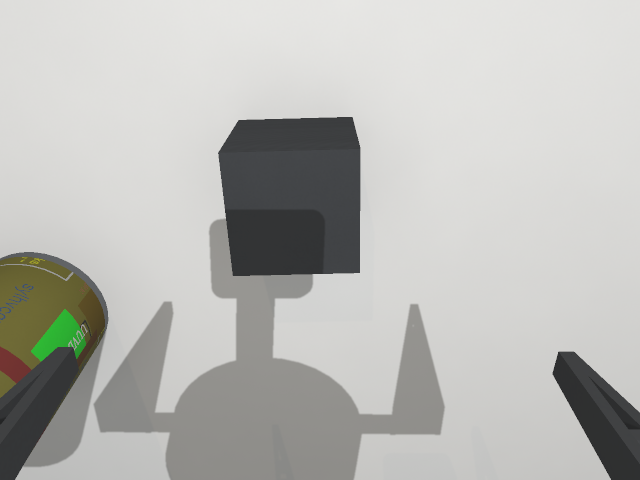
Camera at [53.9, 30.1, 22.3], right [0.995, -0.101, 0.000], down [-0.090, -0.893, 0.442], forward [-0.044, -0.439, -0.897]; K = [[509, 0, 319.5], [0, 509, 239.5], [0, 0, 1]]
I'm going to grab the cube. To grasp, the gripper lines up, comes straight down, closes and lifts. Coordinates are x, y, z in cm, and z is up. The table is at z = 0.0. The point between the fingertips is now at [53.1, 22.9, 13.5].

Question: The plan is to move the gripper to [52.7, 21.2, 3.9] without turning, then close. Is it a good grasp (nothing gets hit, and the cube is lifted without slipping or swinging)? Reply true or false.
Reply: true

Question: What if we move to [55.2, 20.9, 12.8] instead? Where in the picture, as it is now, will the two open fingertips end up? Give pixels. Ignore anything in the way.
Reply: [195, 399] and [621, 402]
